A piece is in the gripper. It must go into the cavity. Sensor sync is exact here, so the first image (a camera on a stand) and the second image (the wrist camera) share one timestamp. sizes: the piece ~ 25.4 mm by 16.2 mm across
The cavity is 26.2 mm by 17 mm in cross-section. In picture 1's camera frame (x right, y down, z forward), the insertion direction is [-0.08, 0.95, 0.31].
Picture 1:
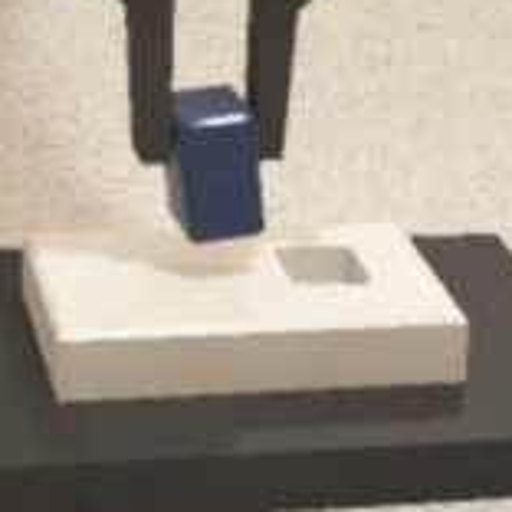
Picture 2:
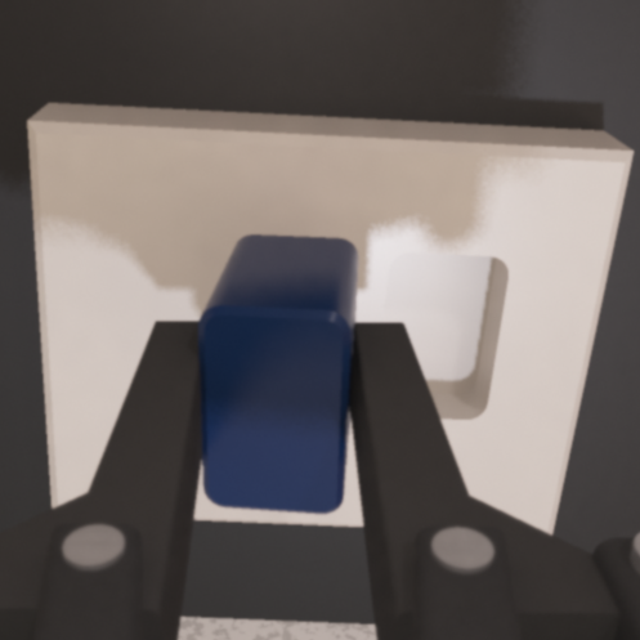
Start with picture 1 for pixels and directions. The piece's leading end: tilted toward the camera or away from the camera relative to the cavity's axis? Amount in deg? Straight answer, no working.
1.1° away

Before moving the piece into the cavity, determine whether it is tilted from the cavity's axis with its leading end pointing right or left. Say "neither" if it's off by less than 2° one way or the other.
right

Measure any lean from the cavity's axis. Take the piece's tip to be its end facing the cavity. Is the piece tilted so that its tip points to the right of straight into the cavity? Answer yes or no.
yes

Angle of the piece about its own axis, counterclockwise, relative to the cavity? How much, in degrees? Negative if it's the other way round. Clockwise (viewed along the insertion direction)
2.5
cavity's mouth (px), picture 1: (322, 265)
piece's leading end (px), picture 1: (216, 222)
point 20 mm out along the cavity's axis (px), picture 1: (325, 174)
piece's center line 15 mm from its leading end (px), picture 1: (210, 153)
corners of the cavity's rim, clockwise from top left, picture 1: (270, 247), (349, 244), (376, 284), (294, 287)
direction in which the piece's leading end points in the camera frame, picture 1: [0.02, 0.94, 0.35]
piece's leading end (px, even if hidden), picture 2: (295, 324)
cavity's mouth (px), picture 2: (439, 339)
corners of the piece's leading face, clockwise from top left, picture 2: (240, 237), (353, 242), (346, 406), (242, 400)
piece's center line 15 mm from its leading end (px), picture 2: (283, 373)
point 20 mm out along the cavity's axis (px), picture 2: (464, 405)
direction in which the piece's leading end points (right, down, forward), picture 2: [0.11, -0.41, 0.90]
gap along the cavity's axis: 8.6 mm
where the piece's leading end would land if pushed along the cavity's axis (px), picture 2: (294, 300)
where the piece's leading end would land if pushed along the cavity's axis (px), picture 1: (216, 261)

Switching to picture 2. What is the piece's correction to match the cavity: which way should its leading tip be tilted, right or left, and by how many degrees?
Left, 6.0 degrees
